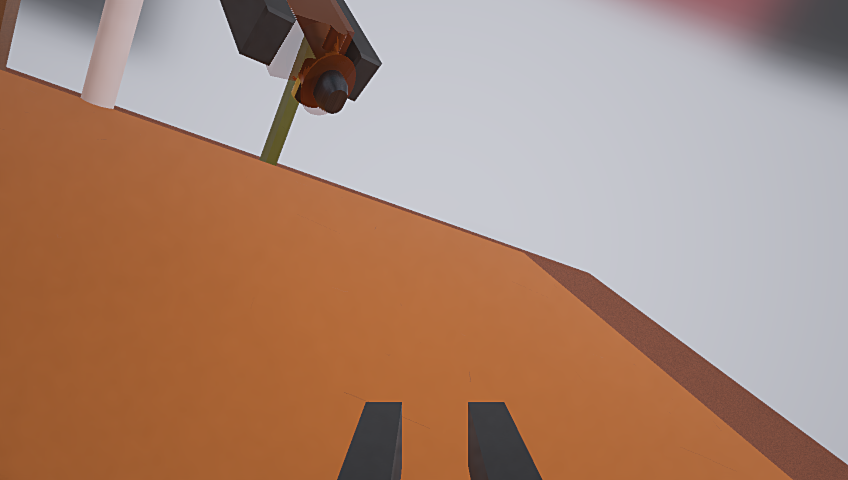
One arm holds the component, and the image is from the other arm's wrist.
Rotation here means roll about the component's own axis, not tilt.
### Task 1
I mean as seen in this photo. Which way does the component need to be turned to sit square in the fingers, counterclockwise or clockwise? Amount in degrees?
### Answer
Clockwise, 10 deg

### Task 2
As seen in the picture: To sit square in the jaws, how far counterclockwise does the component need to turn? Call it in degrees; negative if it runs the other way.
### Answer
-10

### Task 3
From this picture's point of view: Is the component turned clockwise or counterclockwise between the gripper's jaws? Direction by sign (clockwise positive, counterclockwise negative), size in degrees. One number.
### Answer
-10
